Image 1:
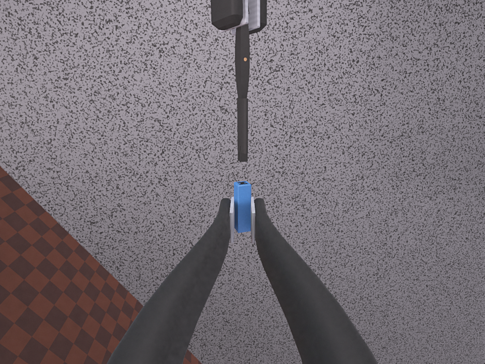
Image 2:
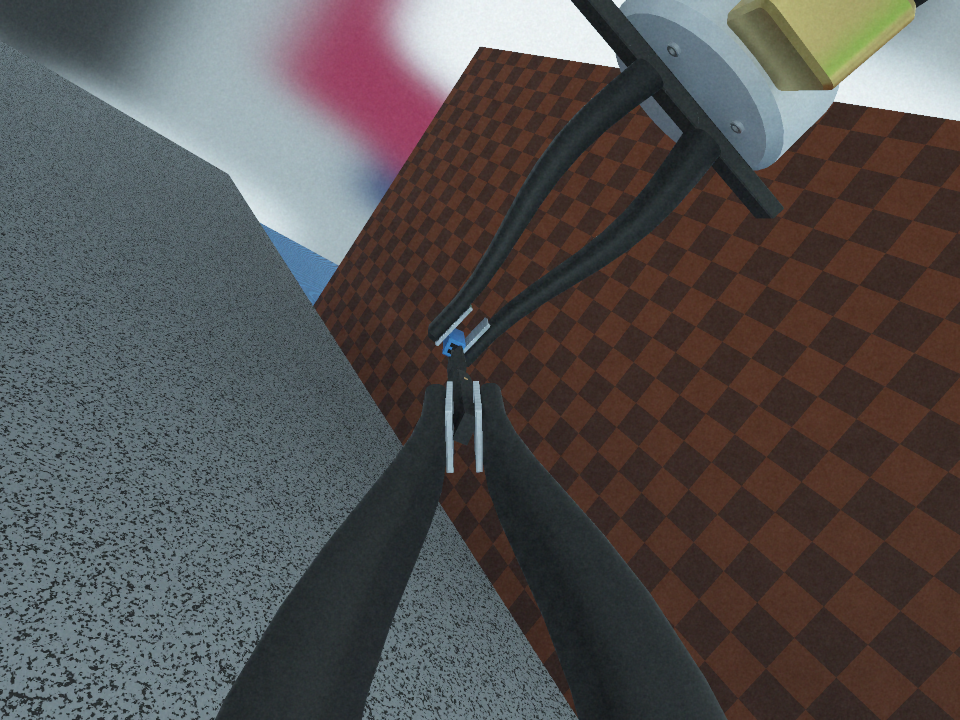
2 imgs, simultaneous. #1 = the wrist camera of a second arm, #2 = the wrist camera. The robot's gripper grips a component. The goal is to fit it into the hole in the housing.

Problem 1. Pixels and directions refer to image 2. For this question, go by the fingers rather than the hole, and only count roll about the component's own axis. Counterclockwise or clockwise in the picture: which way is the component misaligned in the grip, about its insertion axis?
clockwise
